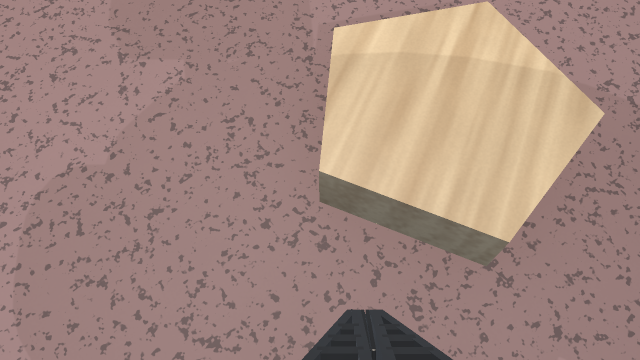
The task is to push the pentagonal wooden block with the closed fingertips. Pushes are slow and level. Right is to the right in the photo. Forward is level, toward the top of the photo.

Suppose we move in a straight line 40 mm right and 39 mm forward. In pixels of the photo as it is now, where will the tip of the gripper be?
(504, 189)

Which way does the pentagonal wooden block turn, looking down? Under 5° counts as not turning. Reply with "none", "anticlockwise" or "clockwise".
anticlockwise

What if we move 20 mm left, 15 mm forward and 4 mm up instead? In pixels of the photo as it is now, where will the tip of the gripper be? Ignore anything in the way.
(279, 269)

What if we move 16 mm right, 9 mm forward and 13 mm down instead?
(418, 310)
